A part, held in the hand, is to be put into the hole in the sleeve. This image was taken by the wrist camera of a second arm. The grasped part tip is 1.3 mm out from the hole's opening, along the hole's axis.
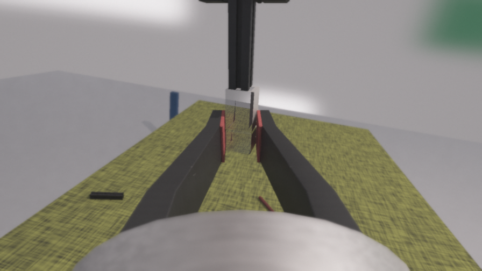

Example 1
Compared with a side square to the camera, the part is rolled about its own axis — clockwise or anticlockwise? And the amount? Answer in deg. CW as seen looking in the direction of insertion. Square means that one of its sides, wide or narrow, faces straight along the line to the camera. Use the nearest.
Clockwise, 14.2 deg
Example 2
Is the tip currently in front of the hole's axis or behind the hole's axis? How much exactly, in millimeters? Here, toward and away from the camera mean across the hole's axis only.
Unclear from this view: probably between 11 mm in front and 1 mm behind. I'd look again from closer, or from another side.
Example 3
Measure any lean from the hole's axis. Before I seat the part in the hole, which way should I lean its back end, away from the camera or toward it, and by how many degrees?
Away from the camera, by 7.7 degrees.
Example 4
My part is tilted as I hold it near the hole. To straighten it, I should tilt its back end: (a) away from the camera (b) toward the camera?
a
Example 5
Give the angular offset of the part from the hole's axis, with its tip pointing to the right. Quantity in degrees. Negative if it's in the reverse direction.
1.3
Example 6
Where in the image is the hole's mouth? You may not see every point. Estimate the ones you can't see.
(243, 88)
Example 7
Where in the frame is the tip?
(240, 86)
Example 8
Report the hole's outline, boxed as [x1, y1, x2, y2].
[230, 85, 255, 90]
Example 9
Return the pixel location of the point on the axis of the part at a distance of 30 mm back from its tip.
(241, 22)
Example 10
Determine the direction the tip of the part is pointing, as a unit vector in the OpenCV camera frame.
[-0.02, 0.87, 0.49]
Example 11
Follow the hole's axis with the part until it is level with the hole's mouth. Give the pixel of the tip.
(240, 89)
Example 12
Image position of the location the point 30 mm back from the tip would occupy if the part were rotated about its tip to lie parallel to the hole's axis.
(243, 22)
